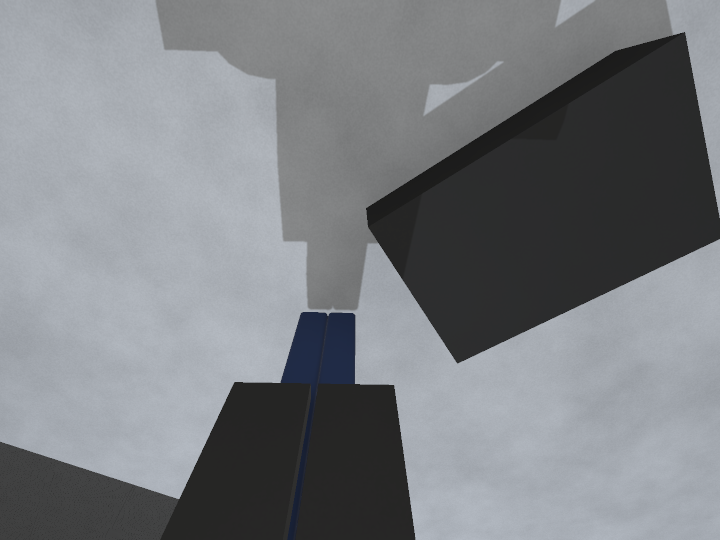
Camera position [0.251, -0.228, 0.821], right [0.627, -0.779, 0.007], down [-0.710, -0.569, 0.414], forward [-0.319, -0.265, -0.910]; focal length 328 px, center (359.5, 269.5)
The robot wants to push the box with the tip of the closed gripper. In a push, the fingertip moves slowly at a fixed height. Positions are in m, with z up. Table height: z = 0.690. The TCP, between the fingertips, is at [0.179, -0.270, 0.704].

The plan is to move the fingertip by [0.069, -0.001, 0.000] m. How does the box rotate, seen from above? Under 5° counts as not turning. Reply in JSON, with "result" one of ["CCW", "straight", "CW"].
{"result": "CW"}

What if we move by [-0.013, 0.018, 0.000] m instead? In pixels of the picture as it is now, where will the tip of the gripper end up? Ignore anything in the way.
[276, 329]

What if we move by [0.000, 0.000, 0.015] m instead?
[325, 352]
